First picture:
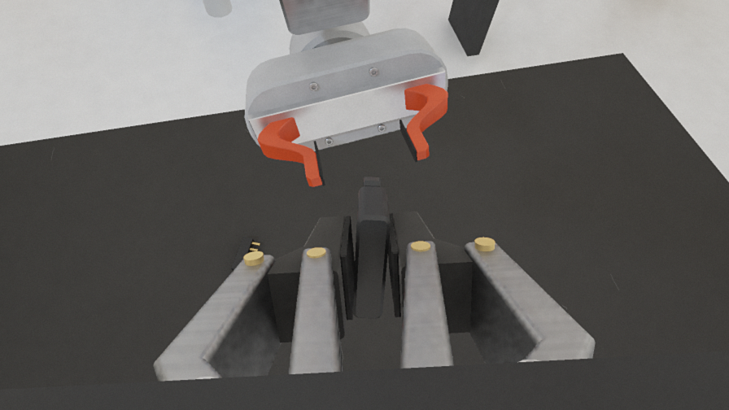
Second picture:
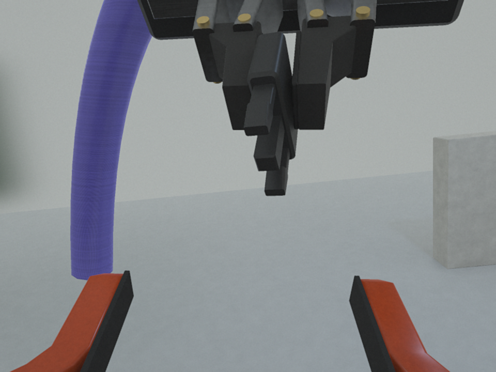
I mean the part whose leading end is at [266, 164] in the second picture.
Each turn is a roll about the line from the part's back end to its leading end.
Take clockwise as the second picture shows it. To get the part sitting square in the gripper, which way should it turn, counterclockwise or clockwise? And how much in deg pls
Clockwise, 7°

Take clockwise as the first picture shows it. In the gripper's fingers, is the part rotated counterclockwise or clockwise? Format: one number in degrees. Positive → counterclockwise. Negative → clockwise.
-7

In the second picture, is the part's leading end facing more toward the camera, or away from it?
Toward
